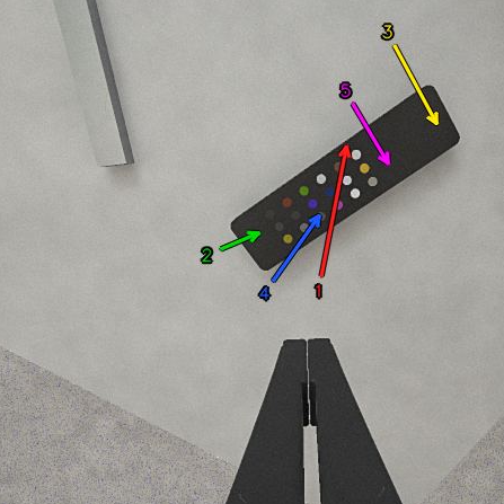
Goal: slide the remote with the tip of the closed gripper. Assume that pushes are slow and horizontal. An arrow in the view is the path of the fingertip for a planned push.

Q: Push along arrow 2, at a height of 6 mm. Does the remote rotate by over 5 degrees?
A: No
